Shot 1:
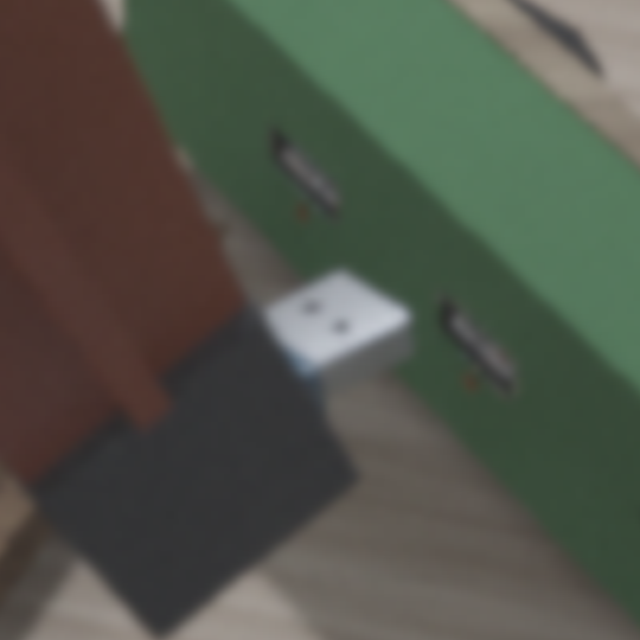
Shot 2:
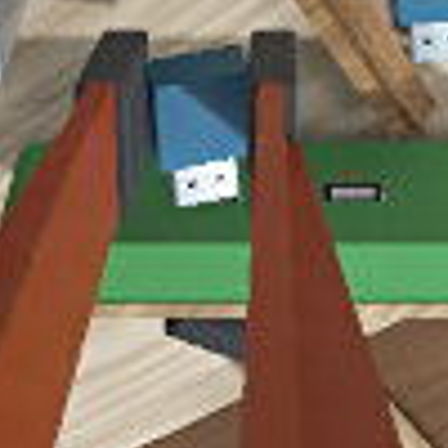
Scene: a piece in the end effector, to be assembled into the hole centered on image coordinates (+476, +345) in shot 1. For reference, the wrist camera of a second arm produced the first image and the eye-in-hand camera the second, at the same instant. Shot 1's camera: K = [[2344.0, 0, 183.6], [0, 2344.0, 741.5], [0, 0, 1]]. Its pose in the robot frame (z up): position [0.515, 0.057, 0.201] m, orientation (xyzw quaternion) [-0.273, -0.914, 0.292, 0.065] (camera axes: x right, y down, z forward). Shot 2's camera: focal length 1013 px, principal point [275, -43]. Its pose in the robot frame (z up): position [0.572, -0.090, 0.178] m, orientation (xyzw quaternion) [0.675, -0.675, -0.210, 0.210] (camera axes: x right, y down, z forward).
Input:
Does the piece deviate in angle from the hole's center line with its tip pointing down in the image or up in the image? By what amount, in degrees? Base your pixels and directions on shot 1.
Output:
0.4° up
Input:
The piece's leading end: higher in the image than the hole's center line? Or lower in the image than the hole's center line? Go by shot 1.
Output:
higher
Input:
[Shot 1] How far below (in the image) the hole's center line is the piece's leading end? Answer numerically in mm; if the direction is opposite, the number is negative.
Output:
-7.3
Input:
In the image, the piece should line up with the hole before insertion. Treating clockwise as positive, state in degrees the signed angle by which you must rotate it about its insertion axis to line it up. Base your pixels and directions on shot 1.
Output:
+16.3°
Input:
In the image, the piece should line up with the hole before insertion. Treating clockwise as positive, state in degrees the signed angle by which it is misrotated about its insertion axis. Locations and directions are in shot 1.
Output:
-16.3°
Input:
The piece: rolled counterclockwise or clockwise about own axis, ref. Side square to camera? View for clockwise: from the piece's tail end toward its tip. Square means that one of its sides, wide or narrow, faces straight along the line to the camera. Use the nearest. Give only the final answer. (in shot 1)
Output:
clockwise
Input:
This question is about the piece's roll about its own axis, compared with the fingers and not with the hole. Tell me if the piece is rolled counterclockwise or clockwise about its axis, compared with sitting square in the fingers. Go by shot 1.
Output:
counterclockwise
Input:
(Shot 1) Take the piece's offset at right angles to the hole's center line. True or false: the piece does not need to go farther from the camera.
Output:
False
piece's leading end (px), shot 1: [378, 312]
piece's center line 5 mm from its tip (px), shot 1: [336, 334]
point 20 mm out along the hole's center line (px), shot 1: [316, 427]
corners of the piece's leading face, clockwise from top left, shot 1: [341, 271], [410, 315], [416, 355], [348, 309]
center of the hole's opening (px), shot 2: [209, 192]
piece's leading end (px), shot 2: [204, 193]
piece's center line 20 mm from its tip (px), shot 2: [200, 120]
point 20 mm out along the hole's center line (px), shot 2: [206, 125]
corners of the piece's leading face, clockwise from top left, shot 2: [173, 191], [230, 179], [236, 194], [178, 207]
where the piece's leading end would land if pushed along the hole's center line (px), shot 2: [207, 234]
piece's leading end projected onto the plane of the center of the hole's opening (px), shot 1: [482, 260]
